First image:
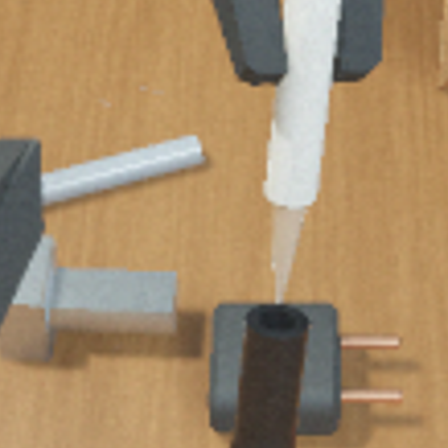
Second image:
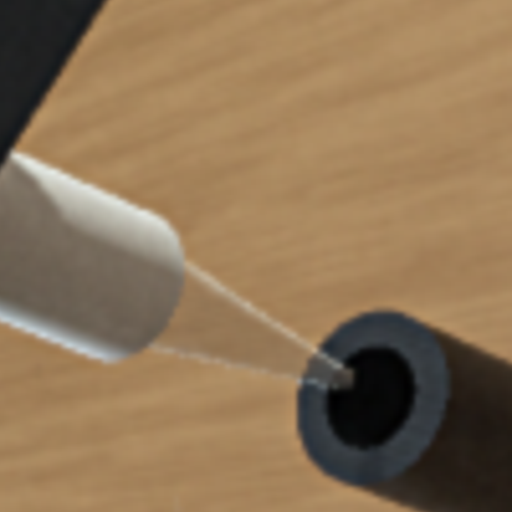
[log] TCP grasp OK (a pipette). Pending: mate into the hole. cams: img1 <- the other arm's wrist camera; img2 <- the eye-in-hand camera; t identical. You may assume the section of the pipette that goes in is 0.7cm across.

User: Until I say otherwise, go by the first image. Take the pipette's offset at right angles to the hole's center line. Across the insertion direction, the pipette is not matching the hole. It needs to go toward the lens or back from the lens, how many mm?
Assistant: Toward the lens, 1 mm.
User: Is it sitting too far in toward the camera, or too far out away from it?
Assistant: Too far out away from it
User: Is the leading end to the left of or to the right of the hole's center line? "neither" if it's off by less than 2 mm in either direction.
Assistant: neither
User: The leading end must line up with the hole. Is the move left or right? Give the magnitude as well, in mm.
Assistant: 0 mm
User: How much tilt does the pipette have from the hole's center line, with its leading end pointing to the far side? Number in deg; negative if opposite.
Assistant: 0
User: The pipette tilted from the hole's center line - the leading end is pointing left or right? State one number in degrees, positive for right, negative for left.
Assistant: 0
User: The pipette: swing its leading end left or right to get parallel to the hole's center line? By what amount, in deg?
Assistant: 0°
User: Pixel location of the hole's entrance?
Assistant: [277, 320]
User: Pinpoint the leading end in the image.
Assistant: [278, 301]
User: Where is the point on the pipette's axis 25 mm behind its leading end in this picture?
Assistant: [290, 192]
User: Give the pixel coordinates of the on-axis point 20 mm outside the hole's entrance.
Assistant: [287, 235]
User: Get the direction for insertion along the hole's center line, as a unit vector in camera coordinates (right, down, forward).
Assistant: [-0.10, 0.87, 0.48]
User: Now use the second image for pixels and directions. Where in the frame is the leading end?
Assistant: [344, 380]
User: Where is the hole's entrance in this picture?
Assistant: [370, 397]
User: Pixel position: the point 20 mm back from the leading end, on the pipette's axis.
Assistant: [167, 305]
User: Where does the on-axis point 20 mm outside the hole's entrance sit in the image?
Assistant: [198, 324]
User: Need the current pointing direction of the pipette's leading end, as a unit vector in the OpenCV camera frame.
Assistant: [0.72, 0.28, 0.64]
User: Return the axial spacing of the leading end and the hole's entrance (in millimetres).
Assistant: 4 mm
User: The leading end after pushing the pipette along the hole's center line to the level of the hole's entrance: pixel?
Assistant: [378, 394]
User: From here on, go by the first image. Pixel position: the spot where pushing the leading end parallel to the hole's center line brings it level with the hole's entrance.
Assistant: [276, 318]
